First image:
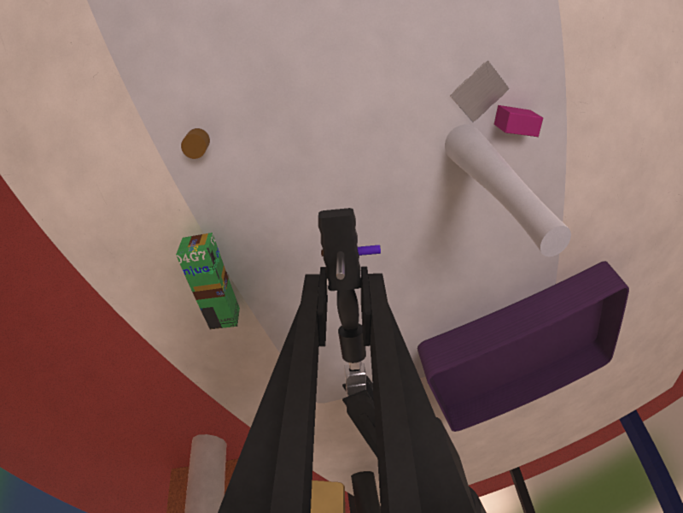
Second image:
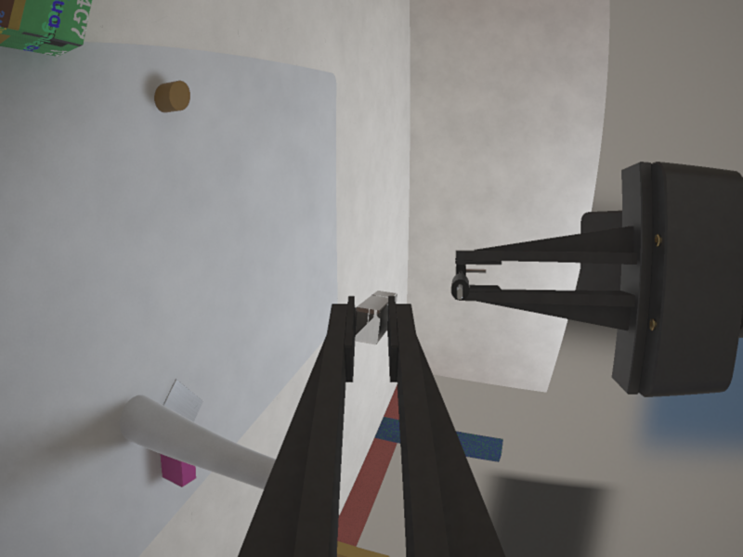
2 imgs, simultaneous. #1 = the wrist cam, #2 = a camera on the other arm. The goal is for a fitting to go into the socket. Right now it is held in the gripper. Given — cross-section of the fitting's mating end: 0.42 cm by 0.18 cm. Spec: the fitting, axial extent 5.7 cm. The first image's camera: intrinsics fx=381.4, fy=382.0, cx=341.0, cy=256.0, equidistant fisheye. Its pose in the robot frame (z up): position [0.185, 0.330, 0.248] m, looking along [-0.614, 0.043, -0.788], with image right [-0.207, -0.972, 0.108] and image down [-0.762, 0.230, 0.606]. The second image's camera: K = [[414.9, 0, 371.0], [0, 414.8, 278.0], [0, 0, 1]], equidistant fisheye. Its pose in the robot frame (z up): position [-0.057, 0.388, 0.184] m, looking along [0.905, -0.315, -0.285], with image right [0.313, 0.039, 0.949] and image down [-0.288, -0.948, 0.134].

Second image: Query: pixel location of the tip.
(459, 293)

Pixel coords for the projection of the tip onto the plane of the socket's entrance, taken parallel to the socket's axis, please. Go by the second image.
(457, 310)

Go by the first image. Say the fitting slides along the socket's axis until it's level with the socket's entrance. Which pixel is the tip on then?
(358, 409)

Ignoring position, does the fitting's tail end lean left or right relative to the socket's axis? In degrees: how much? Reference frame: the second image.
Left, 1.0°

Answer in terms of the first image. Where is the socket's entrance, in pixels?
(354, 368)

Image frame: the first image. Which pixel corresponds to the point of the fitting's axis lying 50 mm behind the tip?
(339, 238)

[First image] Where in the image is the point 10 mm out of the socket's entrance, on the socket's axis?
(353, 353)

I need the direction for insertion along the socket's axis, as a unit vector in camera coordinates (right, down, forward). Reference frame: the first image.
[0.06, 0.83, 0.56]

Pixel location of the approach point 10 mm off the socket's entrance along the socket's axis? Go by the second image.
(392, 299)

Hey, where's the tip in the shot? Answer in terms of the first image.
(355, 367)

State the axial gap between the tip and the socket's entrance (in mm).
26 mm

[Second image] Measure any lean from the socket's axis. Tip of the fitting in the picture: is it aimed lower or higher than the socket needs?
lower

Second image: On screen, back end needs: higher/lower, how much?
Lower, 2.6°

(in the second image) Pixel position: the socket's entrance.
(385, 305)

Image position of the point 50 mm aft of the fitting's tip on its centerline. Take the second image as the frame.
(461, 269)

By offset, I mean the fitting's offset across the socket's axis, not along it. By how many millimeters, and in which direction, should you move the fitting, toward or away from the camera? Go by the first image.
21 mm away from the camera
